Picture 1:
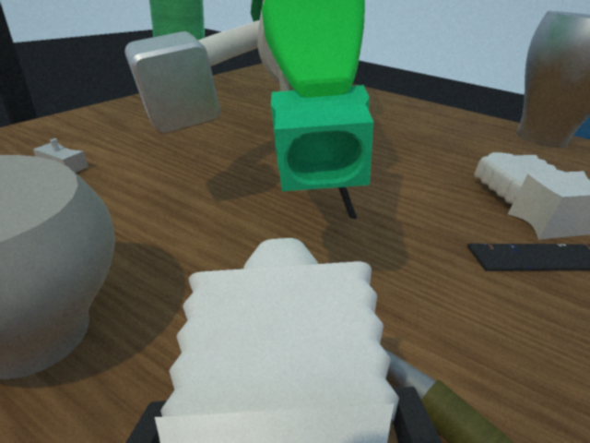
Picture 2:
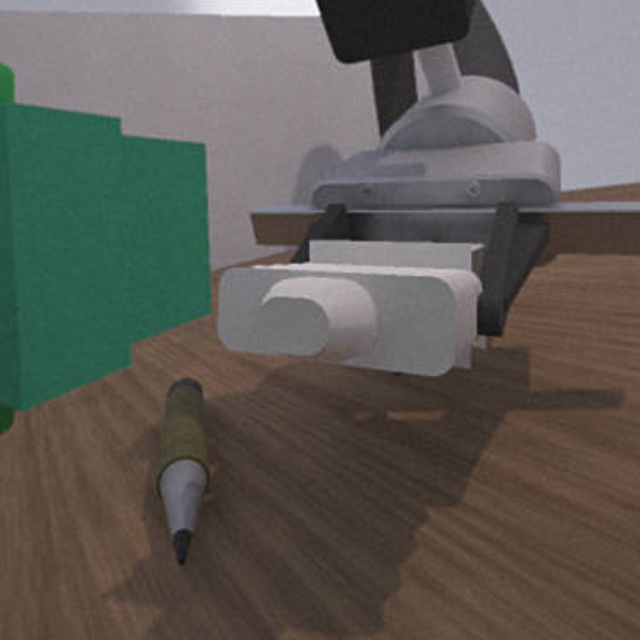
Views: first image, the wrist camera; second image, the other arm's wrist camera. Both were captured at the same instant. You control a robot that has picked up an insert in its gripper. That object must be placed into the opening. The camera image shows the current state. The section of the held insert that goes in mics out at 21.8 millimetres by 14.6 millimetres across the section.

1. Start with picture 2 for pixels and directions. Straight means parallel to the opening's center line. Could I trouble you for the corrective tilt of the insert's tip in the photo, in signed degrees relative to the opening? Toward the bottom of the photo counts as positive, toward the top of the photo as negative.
+7°

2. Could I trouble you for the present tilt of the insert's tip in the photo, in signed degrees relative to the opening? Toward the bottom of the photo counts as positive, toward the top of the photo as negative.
-7°

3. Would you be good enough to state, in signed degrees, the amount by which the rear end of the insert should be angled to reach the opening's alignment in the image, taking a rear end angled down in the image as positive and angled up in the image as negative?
-7°

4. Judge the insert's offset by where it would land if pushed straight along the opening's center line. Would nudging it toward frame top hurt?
No

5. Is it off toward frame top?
No

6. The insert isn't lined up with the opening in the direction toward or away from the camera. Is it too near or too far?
Too near

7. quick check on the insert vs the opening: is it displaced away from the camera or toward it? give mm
toward the camera, 9.7 mm

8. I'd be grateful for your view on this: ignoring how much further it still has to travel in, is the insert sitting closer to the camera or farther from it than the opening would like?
closer
